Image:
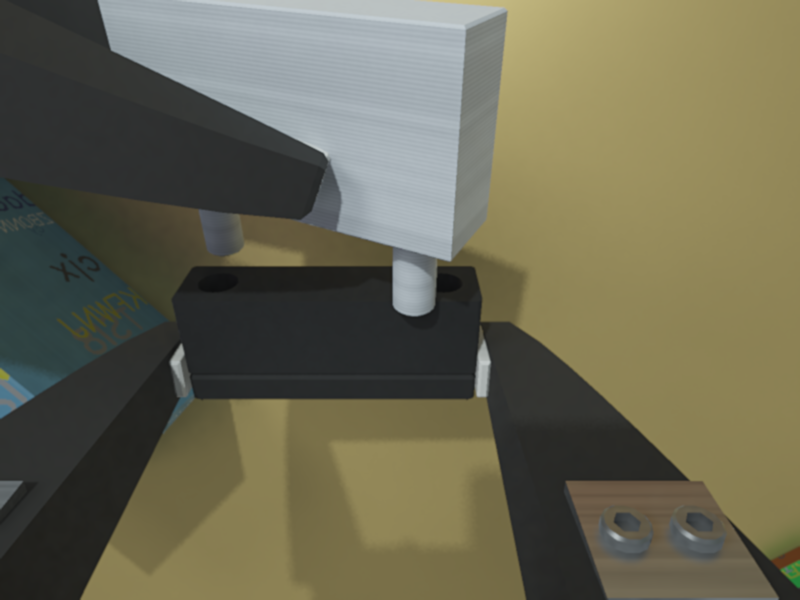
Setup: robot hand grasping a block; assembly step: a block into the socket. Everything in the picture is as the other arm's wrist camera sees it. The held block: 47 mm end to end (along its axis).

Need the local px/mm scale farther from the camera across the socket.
2.6

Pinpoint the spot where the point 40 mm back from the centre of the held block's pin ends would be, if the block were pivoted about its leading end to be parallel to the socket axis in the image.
(293, 45)

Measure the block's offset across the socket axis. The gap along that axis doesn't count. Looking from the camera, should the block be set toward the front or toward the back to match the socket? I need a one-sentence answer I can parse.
It should be set toward the front.

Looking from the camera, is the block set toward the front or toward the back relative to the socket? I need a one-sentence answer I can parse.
It is set toward the back.

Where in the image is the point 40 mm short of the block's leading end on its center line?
(291, 48)

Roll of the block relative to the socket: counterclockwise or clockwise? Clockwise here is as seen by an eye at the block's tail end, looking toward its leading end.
clockwise

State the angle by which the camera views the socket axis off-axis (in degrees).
61°

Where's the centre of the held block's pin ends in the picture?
(313, 275)

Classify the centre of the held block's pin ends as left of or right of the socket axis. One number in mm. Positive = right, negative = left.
-3

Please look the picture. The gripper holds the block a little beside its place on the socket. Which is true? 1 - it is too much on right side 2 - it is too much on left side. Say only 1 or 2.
2

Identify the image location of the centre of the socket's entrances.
(330, 282)

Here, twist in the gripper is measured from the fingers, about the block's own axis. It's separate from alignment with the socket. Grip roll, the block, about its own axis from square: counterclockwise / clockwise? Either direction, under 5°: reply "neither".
clockwise
